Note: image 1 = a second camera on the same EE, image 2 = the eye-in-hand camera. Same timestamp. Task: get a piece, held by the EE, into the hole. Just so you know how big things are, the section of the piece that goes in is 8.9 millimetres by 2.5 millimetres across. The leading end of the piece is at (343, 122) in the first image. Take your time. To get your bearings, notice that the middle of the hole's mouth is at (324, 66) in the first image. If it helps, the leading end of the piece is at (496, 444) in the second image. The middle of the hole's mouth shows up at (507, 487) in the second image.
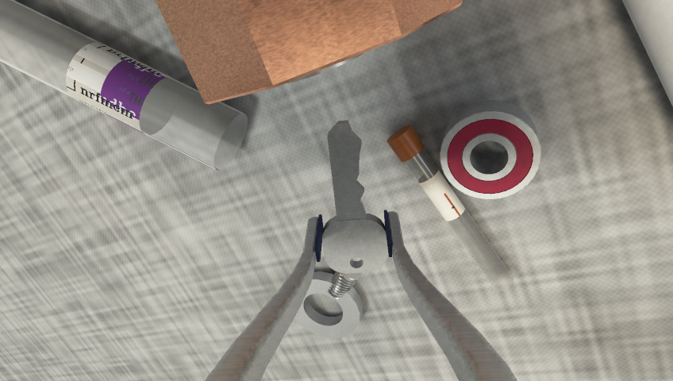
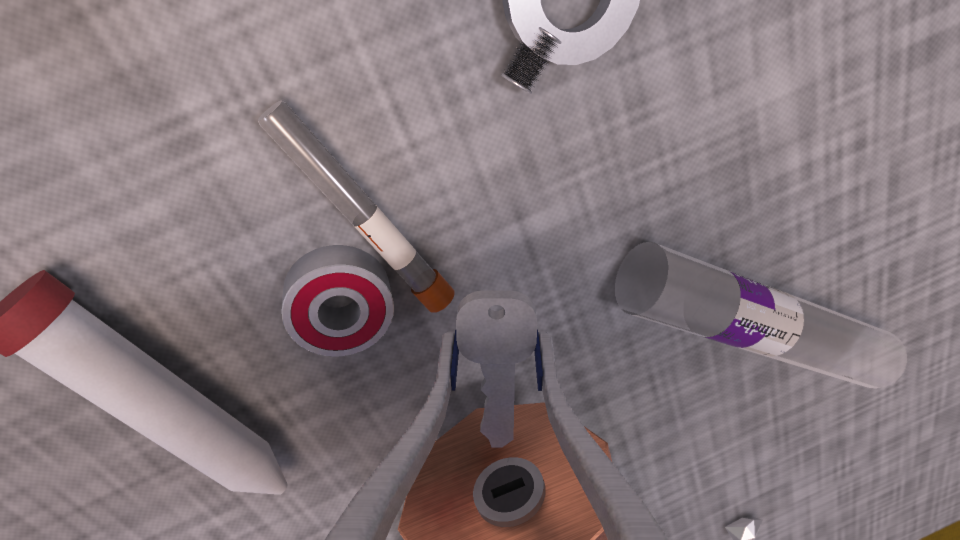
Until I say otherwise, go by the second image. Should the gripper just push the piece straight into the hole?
No. Tilt the piece's tail end 15 degrees left, pivoting on its tip. Turn it 15 degrees counterclockwise, as seen from its tail end. Shift the piece 1.7 mm left and 2.7 mm toward the camera. Then guide it straight in.
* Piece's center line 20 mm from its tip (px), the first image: (349, 190)
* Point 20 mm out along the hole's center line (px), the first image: (352, 142)
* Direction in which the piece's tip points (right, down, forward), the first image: [-0.10, -0.88, -0.46]
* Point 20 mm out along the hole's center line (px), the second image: (489, 442)
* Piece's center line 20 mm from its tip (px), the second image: (496, 387)
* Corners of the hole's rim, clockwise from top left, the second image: (490, 490), (522, 477), (525, 485), (493, 498)
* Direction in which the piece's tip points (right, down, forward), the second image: [0.01, 0.87, 0.50]
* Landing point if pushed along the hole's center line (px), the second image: (510, 477)
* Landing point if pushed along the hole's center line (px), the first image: (322, 65)
